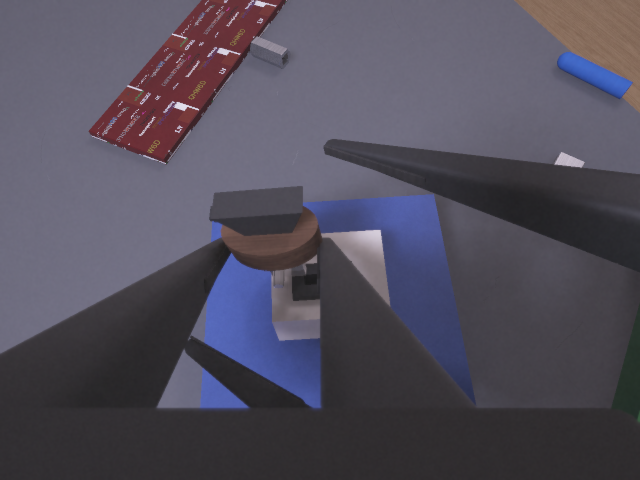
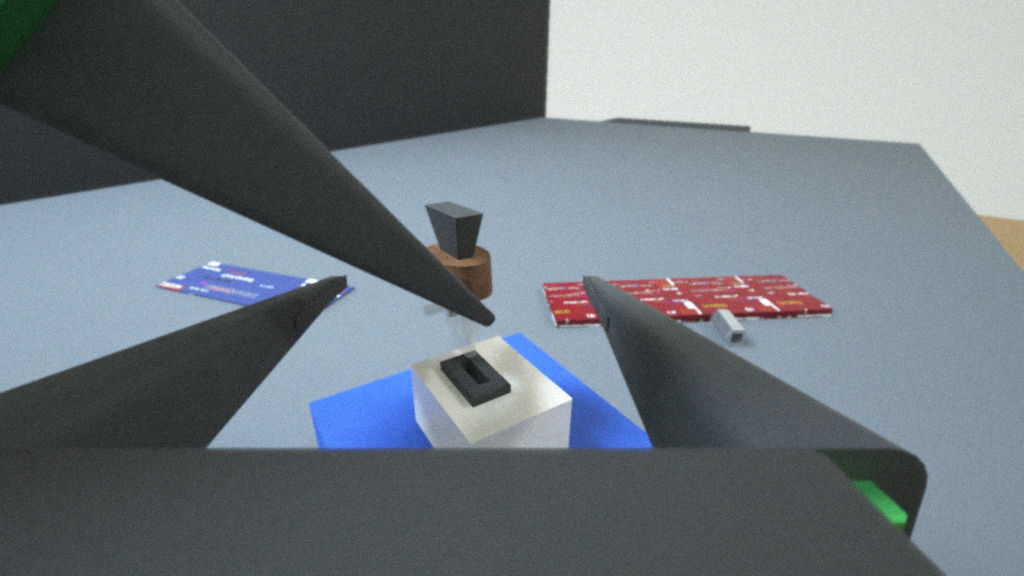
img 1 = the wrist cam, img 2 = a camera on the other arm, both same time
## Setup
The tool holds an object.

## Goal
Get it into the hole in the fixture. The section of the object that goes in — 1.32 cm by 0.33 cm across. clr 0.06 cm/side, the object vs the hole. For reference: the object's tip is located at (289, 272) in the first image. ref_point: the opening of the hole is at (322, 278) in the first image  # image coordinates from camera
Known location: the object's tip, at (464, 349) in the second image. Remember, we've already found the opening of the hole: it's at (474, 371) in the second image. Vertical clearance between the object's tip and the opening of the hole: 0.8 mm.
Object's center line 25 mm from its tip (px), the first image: (276, 243)
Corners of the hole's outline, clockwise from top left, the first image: (304, 274), (340, 272), (341, 282), (304, 285)
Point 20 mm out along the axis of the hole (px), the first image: (320, 256)
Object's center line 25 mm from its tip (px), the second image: (459, 285)
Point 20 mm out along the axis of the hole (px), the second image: (472, 320)
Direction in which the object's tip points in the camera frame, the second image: [0.05, 0.94, 0.34]
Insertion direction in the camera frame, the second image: [0.00, 0.91, 0.42]
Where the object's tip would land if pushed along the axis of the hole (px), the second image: (464, 351)
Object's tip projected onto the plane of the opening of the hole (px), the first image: (290, 273)
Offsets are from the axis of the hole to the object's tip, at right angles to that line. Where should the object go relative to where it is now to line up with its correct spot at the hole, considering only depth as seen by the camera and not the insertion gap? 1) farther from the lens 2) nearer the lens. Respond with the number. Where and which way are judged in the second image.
2
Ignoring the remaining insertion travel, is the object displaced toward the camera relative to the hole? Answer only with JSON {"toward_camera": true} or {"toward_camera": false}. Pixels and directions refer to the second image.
{"toward_camera": false}
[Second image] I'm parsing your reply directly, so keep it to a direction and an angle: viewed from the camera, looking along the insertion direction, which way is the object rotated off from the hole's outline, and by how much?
clockwise 3°
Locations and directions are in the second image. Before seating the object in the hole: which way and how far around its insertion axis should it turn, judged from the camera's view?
counterclockwise 3°
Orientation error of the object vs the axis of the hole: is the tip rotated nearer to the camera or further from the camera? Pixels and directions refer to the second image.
Nearer
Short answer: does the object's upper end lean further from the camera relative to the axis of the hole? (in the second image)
Yes
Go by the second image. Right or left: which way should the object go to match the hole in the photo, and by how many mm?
Right, 3.0 mm
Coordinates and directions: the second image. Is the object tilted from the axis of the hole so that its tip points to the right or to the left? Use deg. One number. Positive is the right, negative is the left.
+2
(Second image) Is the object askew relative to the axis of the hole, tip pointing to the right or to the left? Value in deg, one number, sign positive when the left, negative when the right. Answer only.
-2
